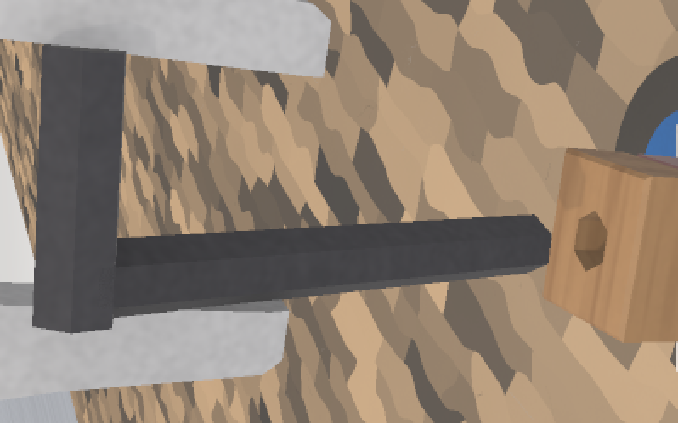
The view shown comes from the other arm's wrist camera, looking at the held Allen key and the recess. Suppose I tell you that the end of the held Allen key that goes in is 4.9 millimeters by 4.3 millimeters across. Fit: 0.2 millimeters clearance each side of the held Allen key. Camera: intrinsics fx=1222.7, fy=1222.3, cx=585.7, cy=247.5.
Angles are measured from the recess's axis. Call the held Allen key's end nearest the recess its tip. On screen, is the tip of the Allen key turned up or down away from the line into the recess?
up
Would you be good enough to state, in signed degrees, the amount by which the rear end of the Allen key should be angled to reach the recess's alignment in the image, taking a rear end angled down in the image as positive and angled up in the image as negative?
-5°
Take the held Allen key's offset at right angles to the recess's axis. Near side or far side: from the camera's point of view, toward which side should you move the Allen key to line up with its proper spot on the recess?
Far side
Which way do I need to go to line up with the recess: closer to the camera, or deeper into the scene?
Deeper into the scene.
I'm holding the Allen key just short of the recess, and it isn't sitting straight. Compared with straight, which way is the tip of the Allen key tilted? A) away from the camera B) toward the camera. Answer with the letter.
A
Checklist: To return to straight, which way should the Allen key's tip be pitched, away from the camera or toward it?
The tip should be pitched 16° toward the camera.
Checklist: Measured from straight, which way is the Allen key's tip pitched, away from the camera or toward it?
The tip is pitched 16° away from the camera.
